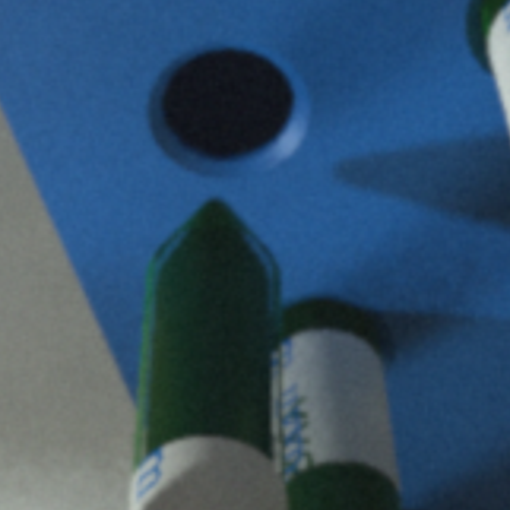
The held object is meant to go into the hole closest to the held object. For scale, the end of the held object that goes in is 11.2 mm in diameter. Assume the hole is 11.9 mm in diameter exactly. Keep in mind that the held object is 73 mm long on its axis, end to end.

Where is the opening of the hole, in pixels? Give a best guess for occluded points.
[228, 111]
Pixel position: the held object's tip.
[215, 211]
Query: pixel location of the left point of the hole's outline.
[161, 115]
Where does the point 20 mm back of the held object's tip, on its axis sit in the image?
[211, 356]
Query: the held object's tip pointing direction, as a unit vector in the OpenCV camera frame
[0.06, -0.56, 0.83]
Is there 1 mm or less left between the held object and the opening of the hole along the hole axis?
No
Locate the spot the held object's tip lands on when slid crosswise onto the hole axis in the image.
[231, 157]
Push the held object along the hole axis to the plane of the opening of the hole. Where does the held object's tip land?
[212, 164]
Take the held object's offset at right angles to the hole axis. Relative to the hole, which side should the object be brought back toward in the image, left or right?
Right
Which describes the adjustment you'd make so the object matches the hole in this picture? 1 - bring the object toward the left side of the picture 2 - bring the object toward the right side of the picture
2
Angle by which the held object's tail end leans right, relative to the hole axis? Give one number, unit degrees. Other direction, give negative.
-3
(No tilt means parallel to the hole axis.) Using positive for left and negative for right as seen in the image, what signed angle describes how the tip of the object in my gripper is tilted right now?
-3°
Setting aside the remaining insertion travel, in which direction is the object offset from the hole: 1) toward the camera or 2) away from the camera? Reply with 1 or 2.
2
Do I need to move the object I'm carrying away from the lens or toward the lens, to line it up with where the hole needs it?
I need to move it toward the lens.
